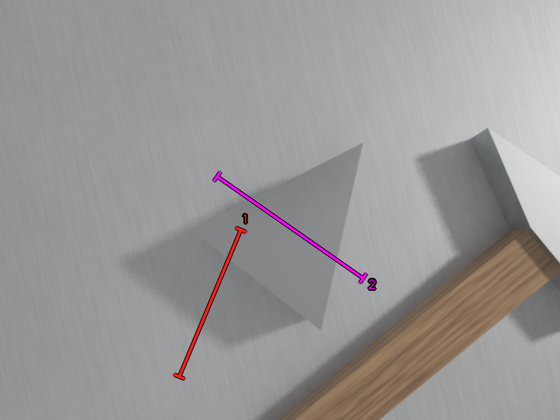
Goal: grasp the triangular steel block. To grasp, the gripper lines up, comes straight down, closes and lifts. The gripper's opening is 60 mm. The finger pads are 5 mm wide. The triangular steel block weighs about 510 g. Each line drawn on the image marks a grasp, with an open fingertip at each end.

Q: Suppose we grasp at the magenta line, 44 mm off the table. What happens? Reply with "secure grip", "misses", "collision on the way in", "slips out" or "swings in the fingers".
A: misses
